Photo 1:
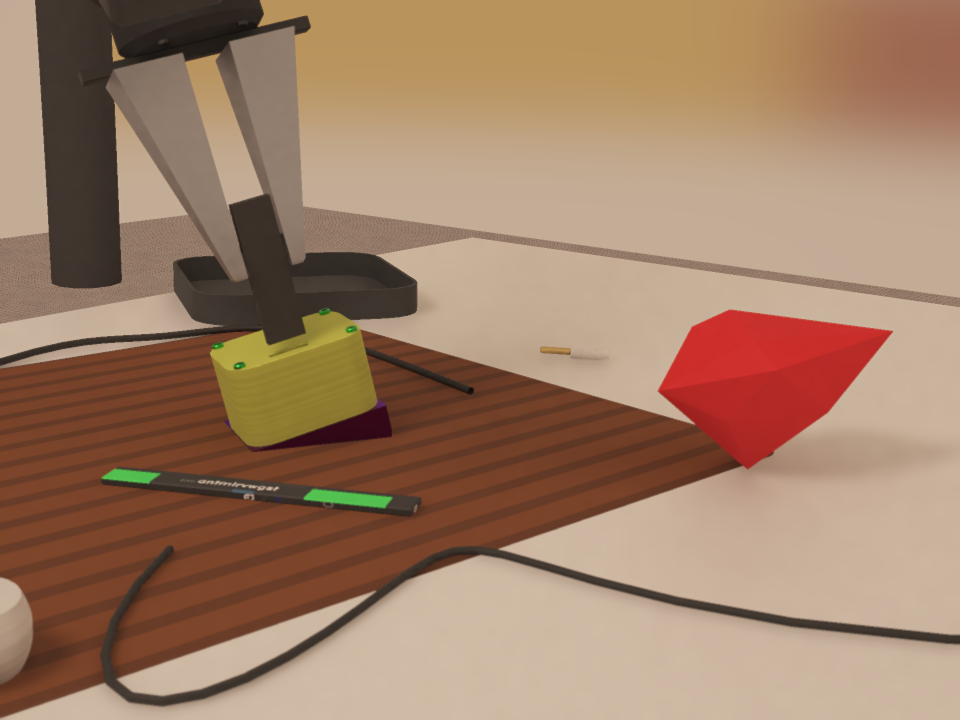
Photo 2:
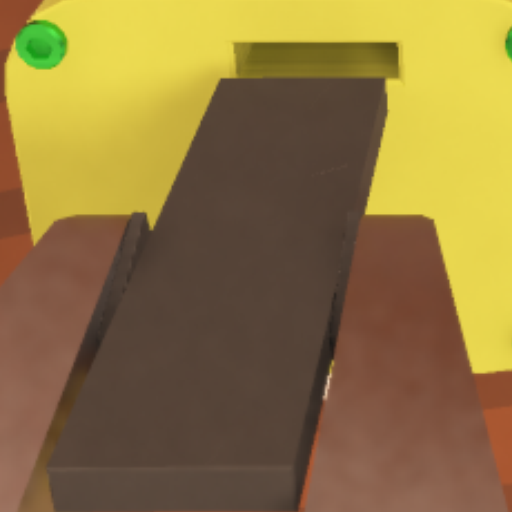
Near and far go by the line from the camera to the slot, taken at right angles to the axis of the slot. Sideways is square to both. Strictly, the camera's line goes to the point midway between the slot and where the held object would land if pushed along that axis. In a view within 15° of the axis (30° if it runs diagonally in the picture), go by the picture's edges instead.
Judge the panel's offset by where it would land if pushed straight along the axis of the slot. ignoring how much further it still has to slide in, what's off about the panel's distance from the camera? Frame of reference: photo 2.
it's too far

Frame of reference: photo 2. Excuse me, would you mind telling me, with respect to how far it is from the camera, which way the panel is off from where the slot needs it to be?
Too far from the camera
